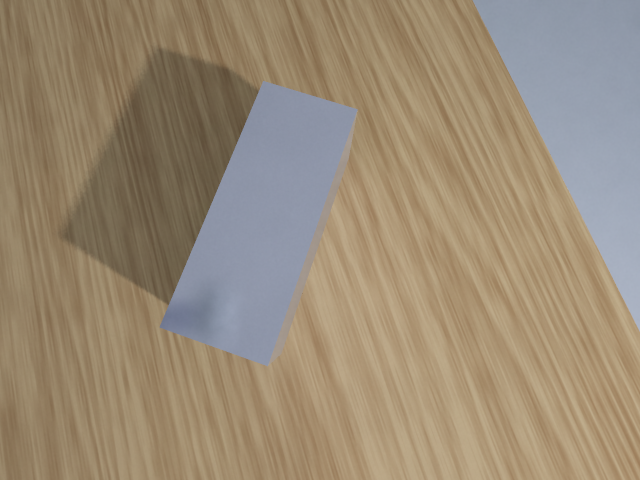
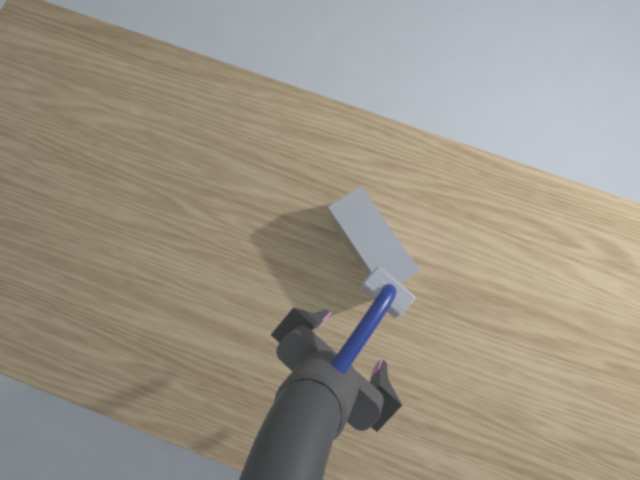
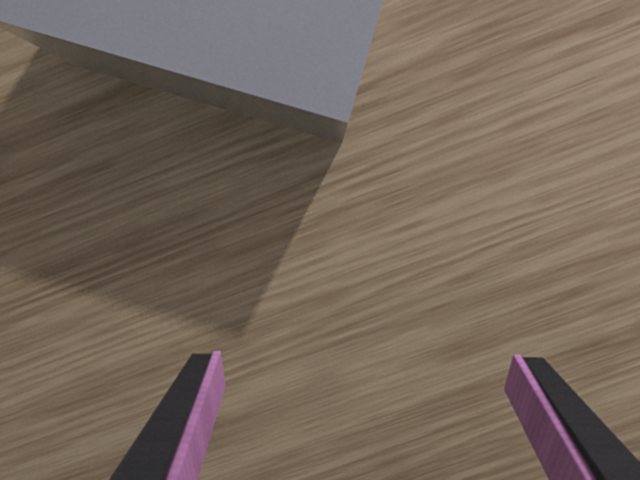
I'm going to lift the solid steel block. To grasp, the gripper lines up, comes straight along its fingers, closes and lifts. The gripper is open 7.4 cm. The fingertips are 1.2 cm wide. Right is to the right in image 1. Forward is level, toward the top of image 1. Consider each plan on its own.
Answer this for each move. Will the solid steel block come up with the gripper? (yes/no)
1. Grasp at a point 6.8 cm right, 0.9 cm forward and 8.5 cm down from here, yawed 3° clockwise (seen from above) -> no
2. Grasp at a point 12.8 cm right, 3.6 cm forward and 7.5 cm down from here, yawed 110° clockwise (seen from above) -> no
